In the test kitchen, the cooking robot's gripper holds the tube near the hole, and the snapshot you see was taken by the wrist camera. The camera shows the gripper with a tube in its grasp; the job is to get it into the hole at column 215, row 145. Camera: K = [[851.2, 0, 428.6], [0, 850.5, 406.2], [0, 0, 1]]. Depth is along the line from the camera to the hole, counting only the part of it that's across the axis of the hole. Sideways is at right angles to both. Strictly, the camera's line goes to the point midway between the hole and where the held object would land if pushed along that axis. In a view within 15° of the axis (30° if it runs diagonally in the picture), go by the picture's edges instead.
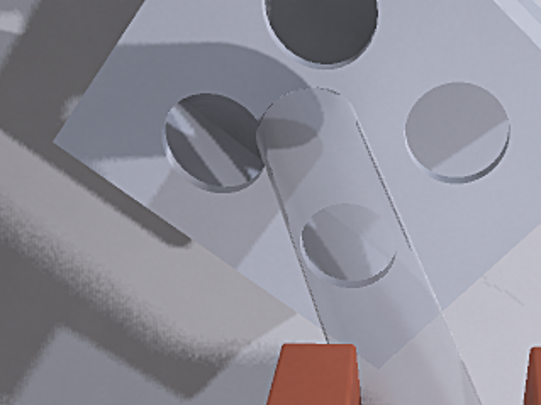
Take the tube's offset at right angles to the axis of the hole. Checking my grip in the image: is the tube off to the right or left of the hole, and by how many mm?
Right, 12 mm

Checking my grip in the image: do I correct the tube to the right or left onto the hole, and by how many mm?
Left, 12 mm

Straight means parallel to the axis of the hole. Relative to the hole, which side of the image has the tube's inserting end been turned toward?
Left

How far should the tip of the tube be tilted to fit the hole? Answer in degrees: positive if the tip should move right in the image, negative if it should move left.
+27°

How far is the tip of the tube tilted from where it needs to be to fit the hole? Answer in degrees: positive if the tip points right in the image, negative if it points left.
-27°

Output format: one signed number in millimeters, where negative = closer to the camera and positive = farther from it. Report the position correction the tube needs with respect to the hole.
13

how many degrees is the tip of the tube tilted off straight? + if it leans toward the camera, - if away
+10°

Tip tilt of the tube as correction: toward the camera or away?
As correction, the tip should be tilted 10° away from the camera.

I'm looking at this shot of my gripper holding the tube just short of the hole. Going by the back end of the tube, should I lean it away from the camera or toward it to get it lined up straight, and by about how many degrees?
Toward the camera, 10°
